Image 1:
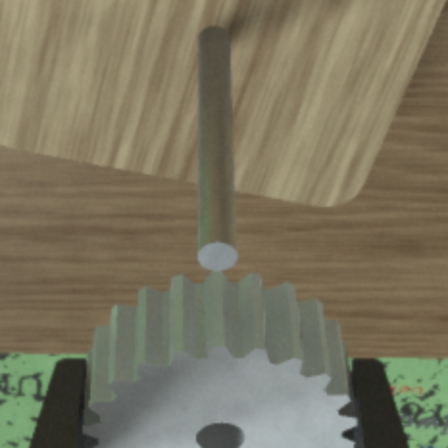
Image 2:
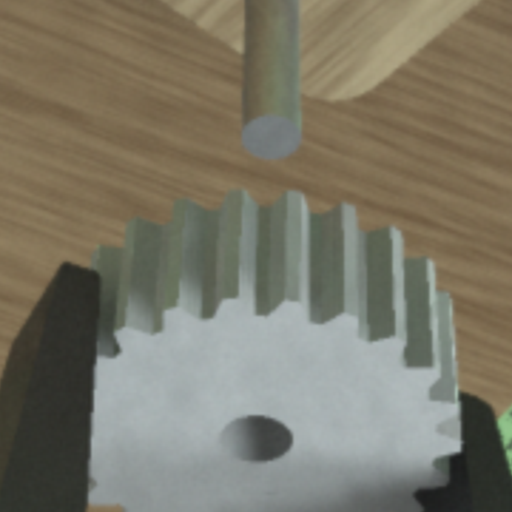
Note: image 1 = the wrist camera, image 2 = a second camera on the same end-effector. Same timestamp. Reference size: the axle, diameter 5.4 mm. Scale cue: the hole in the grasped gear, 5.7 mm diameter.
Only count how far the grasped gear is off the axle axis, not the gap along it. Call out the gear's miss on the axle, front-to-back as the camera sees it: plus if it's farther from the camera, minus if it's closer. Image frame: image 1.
-2 mm
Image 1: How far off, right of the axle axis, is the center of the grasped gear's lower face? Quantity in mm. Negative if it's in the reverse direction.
0
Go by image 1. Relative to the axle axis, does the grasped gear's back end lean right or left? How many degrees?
1° right
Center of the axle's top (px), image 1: (217, 256)
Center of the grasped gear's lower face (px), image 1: (217, 362)
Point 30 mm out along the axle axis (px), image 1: (220, 434)
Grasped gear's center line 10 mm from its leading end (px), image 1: (220, 427)
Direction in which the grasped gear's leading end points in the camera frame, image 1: [-0.03, -0.63, 0.77]
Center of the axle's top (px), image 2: (271, 137)
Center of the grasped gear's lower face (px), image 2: (260, 327)
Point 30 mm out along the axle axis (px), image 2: (269, 399)
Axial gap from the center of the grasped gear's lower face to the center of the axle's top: 21 mm
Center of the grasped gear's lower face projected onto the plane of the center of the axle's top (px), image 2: (262, 154)
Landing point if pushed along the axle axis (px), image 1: (215, 244)
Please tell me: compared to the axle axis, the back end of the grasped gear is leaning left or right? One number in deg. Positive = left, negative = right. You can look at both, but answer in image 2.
1
